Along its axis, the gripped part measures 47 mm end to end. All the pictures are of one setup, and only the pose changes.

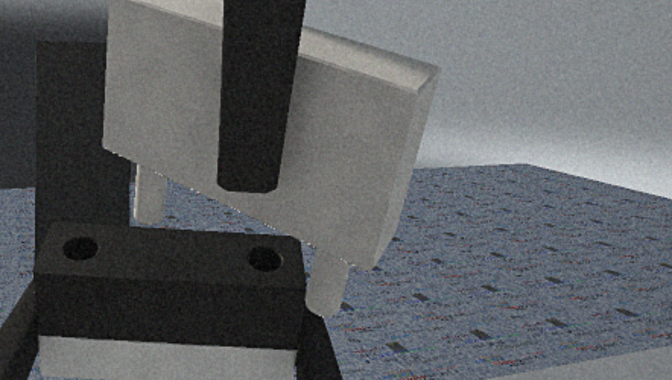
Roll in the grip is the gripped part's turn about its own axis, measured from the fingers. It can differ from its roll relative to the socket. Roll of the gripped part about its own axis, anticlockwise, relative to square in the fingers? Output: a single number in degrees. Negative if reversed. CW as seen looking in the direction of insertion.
-31
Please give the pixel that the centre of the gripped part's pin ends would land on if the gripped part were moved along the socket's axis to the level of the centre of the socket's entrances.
(226, 291)

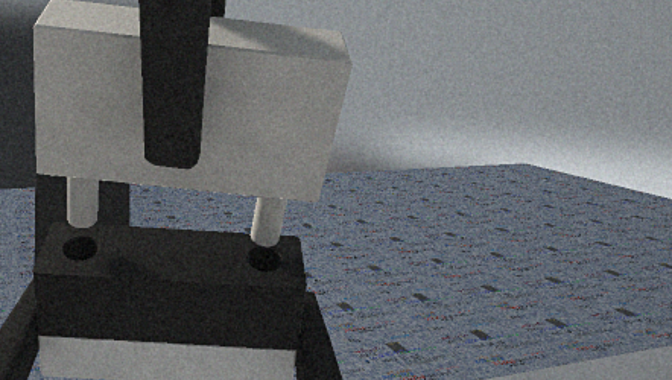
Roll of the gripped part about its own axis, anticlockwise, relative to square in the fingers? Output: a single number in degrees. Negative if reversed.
8
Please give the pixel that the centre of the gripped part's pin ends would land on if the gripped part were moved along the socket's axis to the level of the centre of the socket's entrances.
(173, 243)

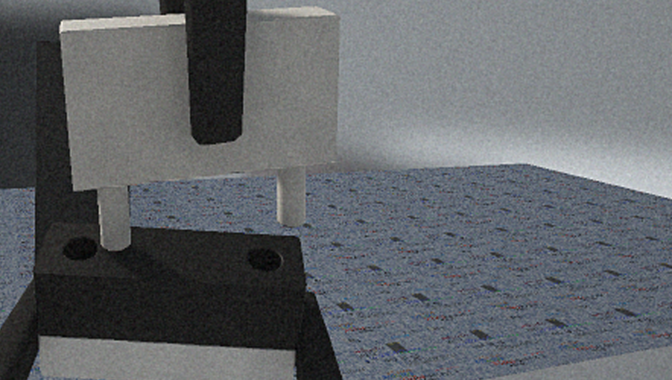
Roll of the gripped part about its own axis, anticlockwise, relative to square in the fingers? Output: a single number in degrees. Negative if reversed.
-5
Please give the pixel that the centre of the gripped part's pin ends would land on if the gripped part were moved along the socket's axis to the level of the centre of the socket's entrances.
(206, 238)

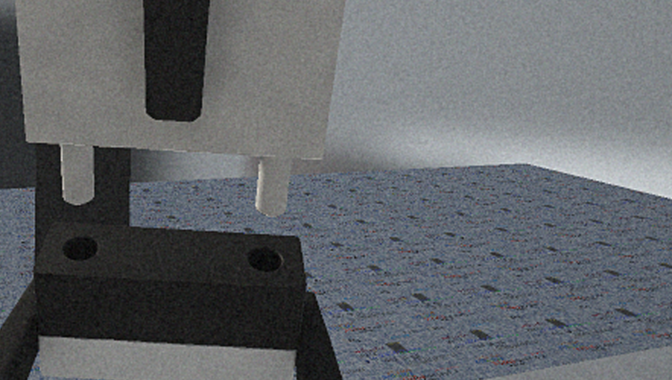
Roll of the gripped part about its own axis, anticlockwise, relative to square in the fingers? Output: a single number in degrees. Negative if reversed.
0
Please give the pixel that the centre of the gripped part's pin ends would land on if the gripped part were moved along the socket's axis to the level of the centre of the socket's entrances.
(173, 253)

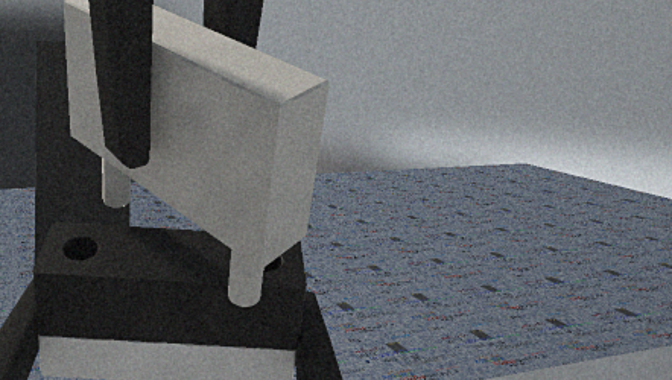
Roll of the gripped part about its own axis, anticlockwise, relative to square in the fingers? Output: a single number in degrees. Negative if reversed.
12
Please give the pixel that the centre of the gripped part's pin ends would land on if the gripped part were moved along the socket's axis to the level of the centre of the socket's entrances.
(174, 254)

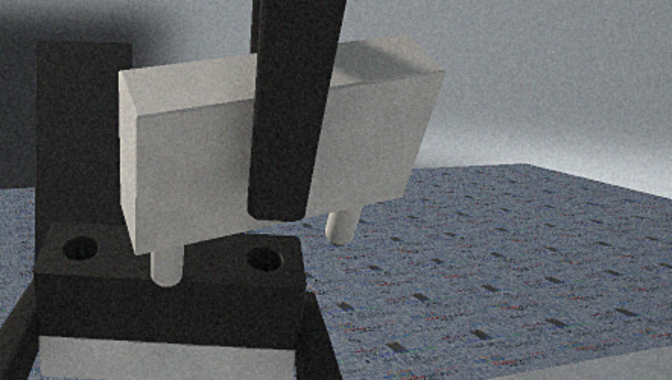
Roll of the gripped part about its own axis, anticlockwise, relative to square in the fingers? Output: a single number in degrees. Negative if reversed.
21
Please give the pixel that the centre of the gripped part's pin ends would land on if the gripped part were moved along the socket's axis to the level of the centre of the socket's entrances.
(255, 260)

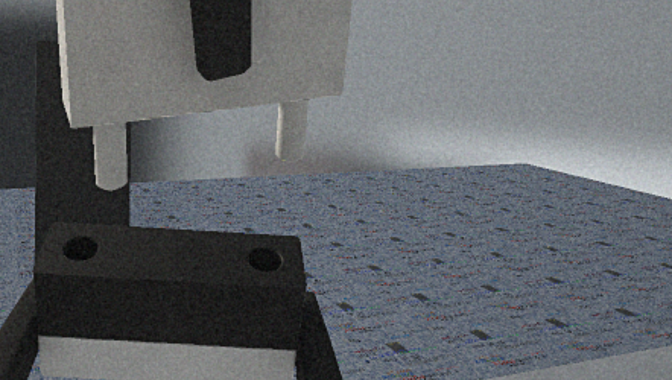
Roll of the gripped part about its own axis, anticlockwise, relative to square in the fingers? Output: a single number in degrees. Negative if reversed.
-3
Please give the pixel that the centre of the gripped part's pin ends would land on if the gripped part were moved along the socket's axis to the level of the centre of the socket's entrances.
(200, 237)

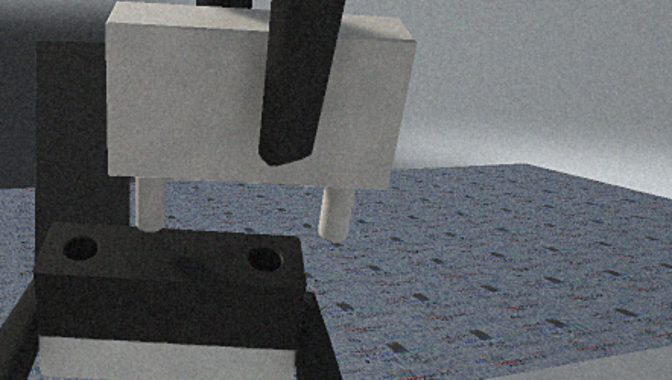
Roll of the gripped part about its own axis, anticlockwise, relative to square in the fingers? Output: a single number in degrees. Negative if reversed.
-29
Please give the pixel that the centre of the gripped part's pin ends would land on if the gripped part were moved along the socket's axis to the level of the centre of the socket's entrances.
(240, 246)
